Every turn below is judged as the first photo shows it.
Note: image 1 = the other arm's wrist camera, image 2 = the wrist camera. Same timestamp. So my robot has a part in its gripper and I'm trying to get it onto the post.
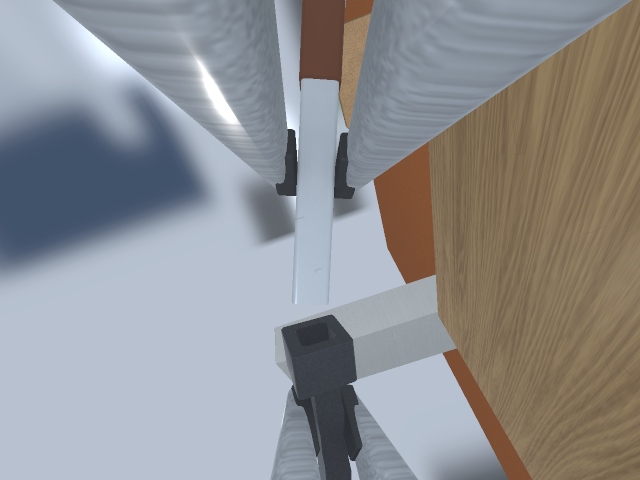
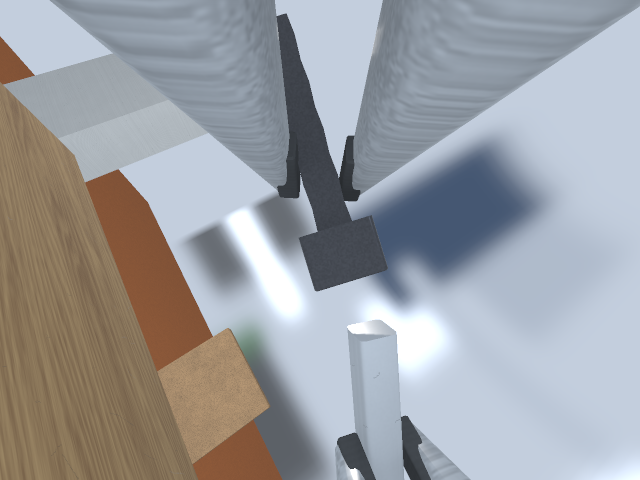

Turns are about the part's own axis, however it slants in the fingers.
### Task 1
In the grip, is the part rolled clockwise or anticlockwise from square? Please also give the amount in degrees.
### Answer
2.3 deg anticlockwise

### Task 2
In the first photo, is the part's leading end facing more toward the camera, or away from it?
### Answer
Toward
